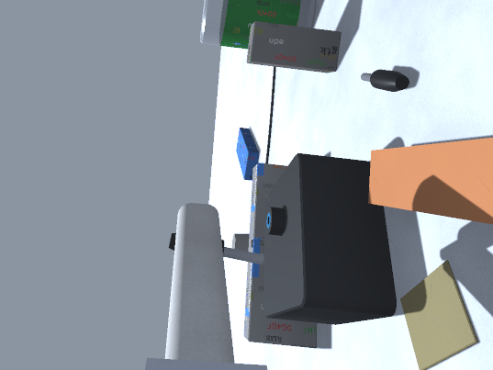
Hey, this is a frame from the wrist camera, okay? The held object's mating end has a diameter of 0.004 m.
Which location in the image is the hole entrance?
(268, 220)

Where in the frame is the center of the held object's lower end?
(263, 259)

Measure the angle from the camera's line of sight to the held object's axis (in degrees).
74.5 deg

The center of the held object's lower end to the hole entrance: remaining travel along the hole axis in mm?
9.7 mm

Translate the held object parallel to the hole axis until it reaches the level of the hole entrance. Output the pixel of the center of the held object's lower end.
(286, 262)

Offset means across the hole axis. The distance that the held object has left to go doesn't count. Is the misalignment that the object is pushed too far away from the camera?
No

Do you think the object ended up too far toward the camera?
Yes

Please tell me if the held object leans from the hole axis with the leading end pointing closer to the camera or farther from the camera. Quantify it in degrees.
farther, 3.0 deg

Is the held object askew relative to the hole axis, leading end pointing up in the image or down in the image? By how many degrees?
down, 5.4 deg

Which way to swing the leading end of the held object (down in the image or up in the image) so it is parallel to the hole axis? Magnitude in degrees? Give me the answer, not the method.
up, 5.4 deg
